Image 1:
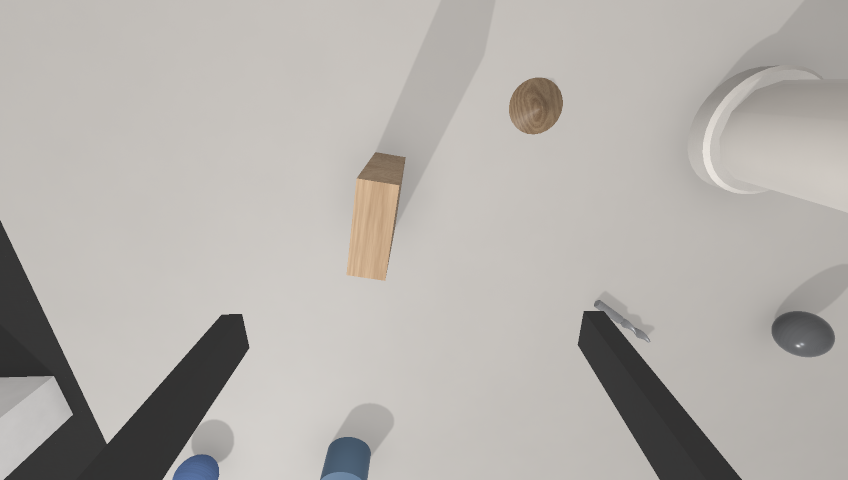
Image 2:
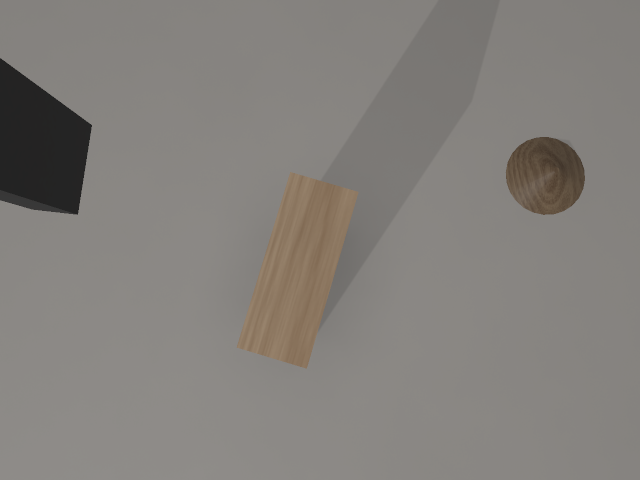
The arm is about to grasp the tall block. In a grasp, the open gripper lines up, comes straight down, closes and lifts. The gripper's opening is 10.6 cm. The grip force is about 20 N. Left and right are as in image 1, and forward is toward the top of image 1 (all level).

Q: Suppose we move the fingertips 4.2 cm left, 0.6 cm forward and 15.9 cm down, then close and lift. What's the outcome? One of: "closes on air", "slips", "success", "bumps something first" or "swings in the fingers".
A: success
